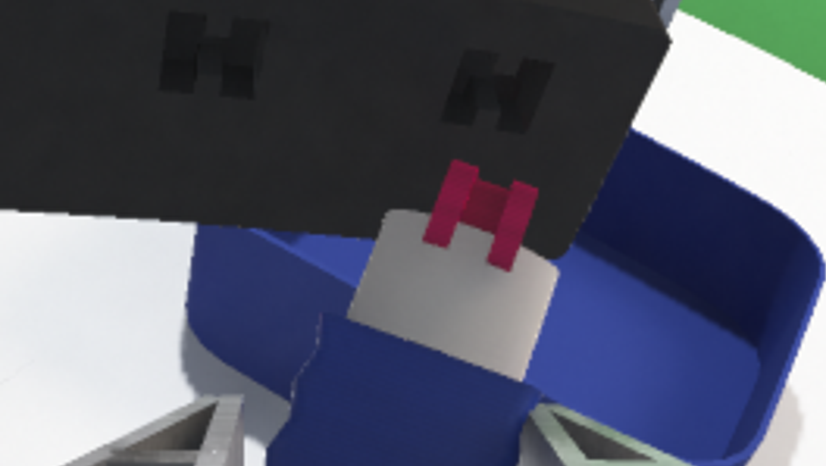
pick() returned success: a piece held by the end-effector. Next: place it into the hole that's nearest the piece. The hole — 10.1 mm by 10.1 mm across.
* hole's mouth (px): (496, 92)
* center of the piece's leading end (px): (491, 192)
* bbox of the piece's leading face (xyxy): [449, 162, 536, 219]
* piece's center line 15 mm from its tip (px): (443, 323)
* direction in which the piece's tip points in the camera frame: [0.36, -0.92, 0.16]
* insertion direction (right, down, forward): [-0.07, -0.83, 0.55]
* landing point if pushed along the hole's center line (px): (471, 115)
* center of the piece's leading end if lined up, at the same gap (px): (519, 168)
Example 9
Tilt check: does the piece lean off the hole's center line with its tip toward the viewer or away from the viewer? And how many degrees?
15 degrees toward
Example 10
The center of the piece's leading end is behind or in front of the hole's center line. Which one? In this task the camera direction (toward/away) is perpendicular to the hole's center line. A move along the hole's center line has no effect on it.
behind
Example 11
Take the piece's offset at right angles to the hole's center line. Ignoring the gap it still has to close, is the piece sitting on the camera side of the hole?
No
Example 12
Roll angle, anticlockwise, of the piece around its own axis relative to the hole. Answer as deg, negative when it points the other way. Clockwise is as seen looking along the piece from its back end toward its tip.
+10
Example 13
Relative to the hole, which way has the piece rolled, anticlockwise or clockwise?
anticlockwise
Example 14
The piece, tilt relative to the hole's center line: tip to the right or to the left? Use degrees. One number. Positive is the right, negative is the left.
+31
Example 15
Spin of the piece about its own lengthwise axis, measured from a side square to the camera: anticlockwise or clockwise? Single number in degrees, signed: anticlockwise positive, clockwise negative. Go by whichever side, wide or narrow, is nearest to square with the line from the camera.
+2
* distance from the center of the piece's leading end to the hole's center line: 4.0 mm
